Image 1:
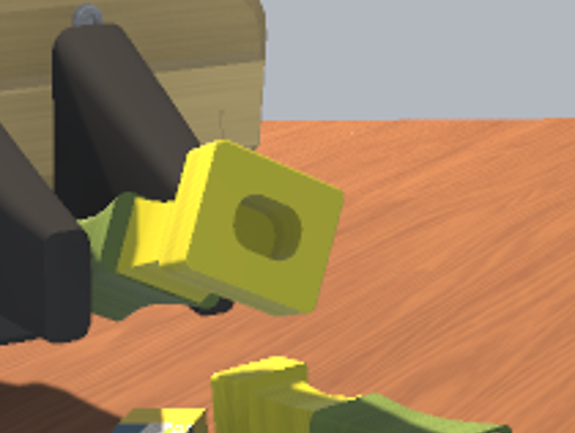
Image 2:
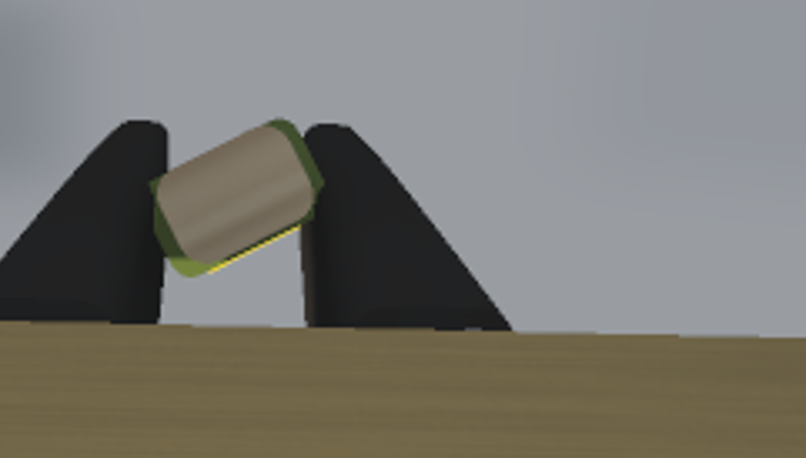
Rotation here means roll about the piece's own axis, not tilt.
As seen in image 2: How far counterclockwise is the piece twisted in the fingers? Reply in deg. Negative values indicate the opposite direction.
28
